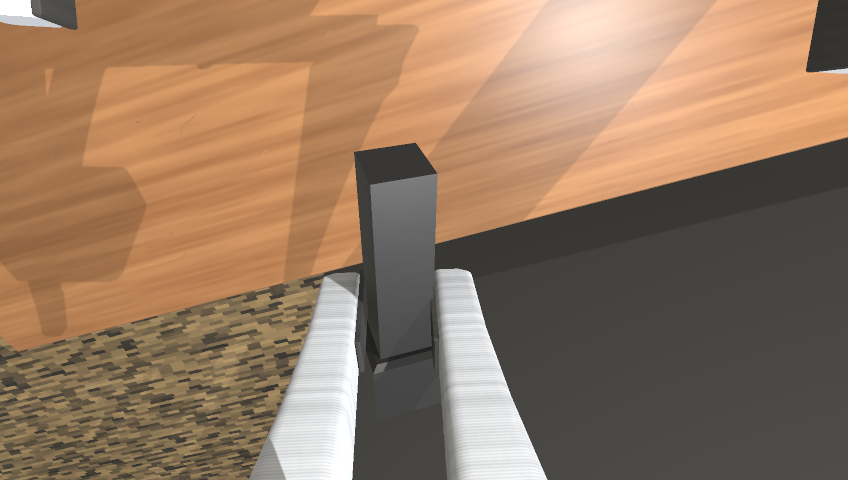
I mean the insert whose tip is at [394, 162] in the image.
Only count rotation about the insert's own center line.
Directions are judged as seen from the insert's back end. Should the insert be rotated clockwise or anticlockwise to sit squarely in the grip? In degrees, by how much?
Anticlockwise, 17 degrees

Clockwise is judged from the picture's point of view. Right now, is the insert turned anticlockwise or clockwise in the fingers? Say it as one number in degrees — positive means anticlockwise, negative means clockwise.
17

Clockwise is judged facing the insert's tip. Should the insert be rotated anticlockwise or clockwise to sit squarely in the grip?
Clockwise

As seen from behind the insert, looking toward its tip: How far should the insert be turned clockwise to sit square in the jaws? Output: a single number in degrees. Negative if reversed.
-17
